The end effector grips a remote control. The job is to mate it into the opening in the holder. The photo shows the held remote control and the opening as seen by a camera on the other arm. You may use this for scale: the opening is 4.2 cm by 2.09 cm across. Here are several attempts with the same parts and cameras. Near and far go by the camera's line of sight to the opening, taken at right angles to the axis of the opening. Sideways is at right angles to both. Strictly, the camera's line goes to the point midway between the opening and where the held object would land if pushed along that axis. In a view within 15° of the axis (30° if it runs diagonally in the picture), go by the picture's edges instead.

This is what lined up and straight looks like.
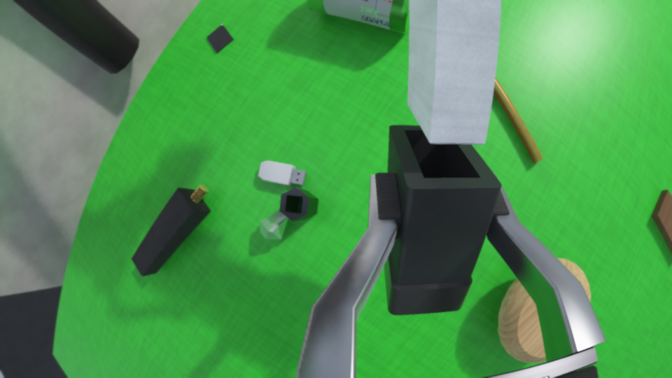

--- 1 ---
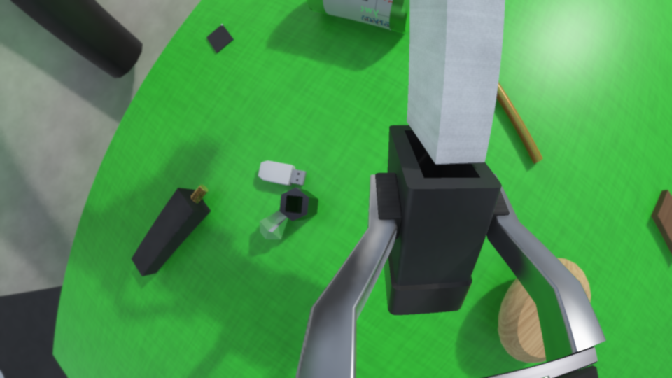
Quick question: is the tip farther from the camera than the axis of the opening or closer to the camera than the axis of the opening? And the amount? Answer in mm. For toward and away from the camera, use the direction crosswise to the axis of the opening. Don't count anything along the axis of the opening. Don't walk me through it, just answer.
Farther, 4.5 mm
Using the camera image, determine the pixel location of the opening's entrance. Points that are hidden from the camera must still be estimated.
(438, 150)
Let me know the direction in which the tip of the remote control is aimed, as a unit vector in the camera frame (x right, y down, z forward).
[0.05, 0.83, 0.55]

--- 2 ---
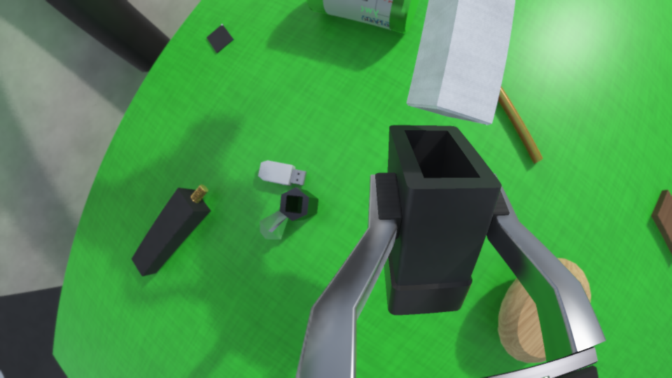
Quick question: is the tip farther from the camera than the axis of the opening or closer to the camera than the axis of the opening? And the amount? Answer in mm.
Closer, 2.9 mm
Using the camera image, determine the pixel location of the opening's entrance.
(438, 150)
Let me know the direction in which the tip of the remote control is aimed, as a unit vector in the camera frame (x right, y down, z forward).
[-0.21, 0.93, 0.29]

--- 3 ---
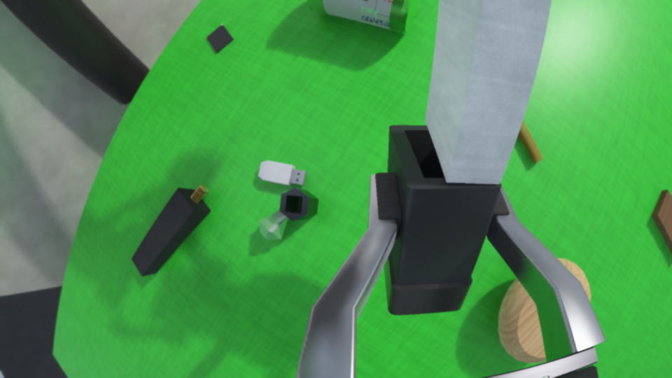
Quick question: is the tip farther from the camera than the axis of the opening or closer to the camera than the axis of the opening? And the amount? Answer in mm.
Closer, 3.6 mm
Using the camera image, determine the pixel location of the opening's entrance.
(438, 150)
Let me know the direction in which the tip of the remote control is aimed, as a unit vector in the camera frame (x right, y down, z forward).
[0.02, 0.75, 0.66]

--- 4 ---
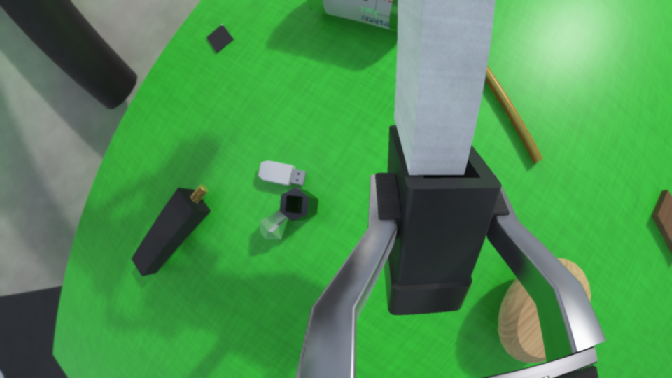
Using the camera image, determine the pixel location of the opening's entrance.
(438, 150)
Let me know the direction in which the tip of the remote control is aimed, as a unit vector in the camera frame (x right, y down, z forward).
[0.05, 0.76, 0.65]

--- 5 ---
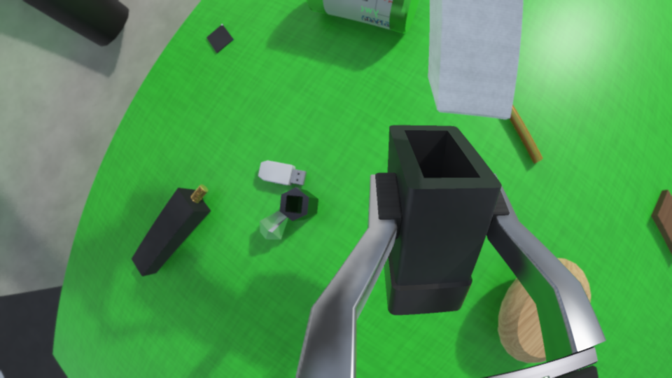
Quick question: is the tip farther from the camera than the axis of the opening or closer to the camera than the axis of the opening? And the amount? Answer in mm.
Closer, 15.2 mm
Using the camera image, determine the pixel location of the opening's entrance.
(438, 150)
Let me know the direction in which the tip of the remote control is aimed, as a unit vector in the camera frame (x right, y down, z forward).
[0.05, 0.83, 0.55]

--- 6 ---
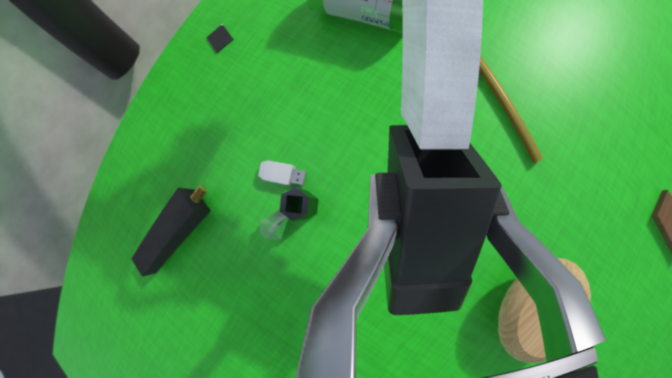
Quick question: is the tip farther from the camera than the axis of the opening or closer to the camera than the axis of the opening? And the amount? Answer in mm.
Farther, 12.8 mm
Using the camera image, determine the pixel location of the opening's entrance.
(438, 150)
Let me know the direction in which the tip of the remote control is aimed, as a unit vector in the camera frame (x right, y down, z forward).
[0.05, 0.84, 0.54]

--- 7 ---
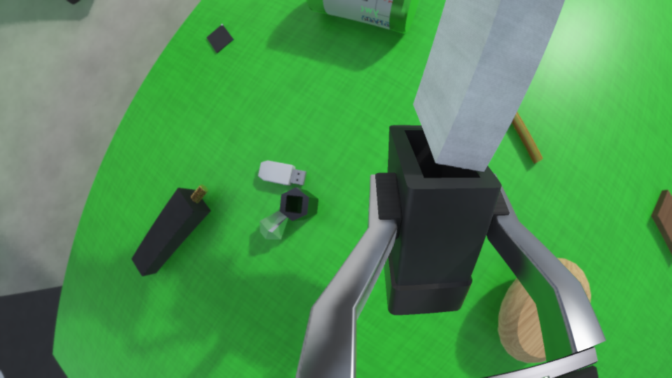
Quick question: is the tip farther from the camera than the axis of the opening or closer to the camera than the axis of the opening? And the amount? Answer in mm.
Farther, 1.2 mm
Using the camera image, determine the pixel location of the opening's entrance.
(438, 150)
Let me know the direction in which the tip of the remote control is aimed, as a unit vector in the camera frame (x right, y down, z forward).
[-0.16, 0.71, 0.69]
